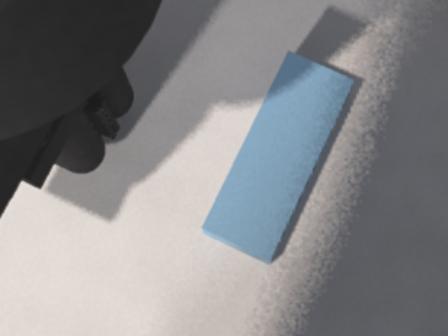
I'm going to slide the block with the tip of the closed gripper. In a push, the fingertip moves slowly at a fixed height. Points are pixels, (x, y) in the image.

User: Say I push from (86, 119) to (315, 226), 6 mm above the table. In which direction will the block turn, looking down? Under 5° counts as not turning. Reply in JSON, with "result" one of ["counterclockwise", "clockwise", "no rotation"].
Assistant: {"result": "counterclockwise"}
